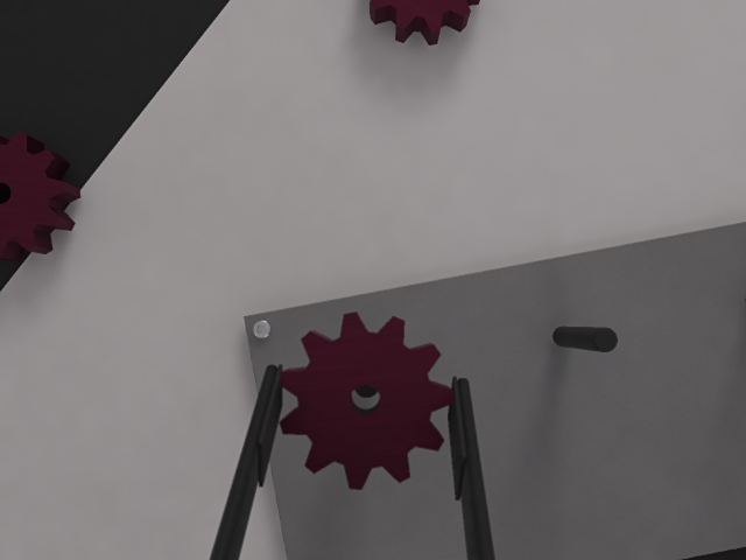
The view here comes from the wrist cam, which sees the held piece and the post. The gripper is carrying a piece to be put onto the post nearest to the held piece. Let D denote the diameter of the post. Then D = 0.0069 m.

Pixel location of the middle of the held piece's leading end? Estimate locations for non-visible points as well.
[365, 394]
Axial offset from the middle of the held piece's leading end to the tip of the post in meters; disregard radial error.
Unclear when looking along the axis: roughly 0.0000 to 0.0140 m. A side view would help.
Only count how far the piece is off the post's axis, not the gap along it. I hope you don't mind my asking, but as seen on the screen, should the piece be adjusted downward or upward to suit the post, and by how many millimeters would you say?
Upward, 1.5 mm
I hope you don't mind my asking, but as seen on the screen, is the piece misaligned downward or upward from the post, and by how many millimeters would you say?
Downward, 1.5 mm
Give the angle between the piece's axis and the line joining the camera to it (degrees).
5.8
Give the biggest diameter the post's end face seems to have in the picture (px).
21
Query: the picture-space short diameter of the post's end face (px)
20
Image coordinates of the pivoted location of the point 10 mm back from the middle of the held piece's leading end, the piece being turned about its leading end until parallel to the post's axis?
[365, 399]
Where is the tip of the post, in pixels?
[366, 385]
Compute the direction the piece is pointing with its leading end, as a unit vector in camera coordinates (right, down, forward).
[-0.01, 0.05, 1.00]
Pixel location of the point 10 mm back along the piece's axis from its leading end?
[365, 399]
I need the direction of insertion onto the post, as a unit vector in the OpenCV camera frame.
[-0.01, 0.05, 1.00]
